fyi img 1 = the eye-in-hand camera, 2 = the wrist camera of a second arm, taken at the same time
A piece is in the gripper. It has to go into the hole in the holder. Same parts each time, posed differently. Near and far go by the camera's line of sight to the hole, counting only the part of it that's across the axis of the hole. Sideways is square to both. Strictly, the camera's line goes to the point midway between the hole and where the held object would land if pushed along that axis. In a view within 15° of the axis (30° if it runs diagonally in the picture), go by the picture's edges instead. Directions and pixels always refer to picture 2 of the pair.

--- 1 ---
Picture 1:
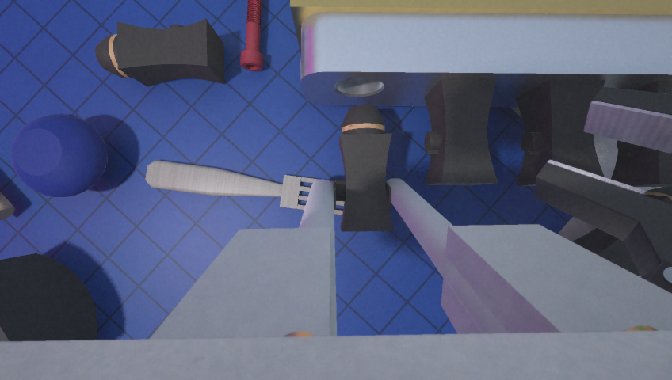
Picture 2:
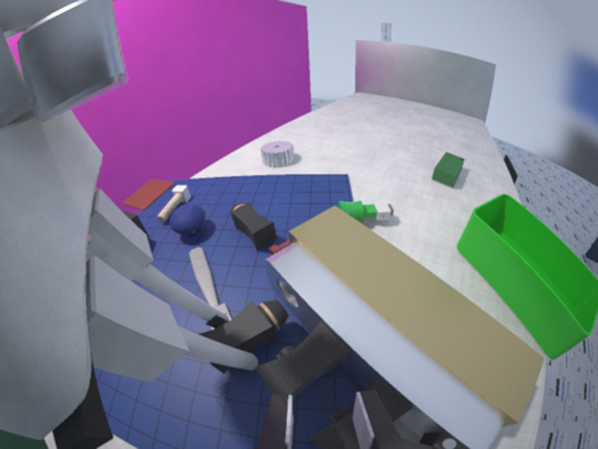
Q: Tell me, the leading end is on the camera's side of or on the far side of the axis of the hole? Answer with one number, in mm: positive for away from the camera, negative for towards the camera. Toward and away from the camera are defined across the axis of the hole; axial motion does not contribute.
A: 7.4

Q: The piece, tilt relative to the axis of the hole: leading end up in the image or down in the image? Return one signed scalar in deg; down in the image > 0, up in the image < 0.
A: -1.2
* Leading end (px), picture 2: (282, 308)
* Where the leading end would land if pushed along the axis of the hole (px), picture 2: (290, 302)
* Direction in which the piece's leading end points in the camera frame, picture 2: [0.77, -0.44, 0.46]

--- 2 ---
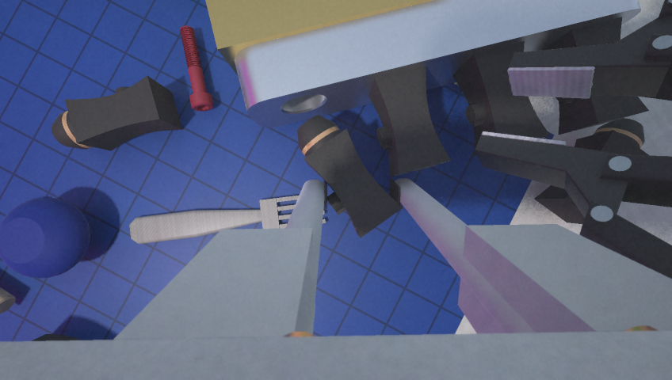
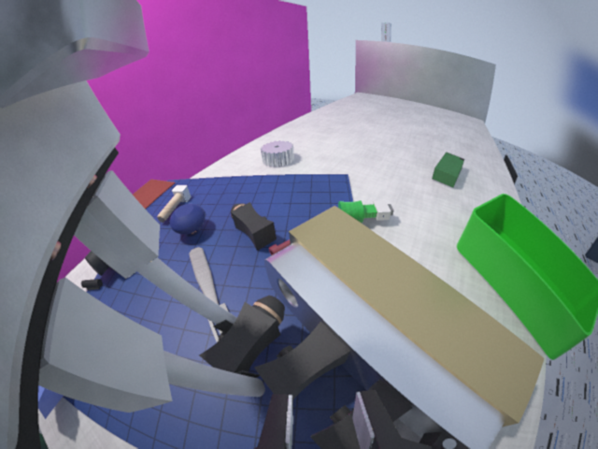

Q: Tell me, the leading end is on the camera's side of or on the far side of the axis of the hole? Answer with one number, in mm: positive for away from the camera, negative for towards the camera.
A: 2.5

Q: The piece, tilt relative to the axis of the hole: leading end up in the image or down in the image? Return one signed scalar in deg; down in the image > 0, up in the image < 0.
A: -18.3
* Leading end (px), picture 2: (276, 302)
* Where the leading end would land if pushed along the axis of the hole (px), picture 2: (287, 295)
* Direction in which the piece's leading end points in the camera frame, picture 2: [0.51, -0.57, 0.64]

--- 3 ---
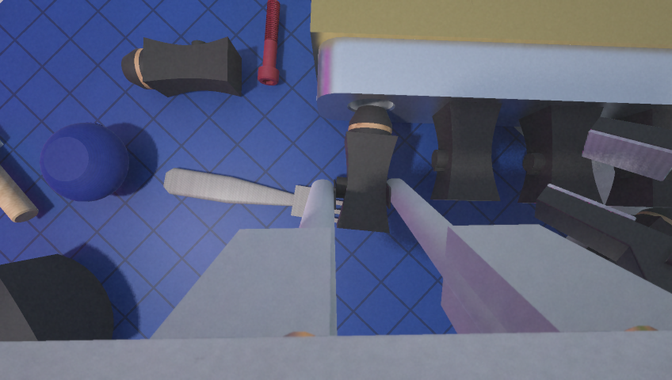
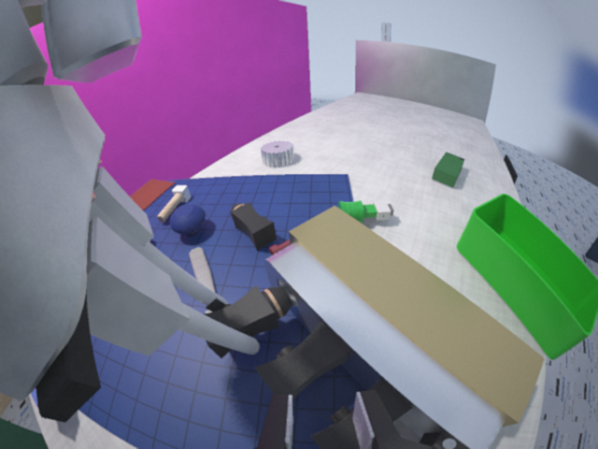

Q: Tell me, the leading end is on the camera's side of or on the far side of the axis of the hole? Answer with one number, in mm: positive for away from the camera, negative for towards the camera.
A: 1.6

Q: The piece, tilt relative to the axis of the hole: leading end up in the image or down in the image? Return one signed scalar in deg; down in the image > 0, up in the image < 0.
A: 3.3
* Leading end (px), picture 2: (286, 296)
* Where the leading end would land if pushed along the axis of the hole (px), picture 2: (287, 295)
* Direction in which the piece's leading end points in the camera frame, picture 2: [0.82, -0.39, 0.41]
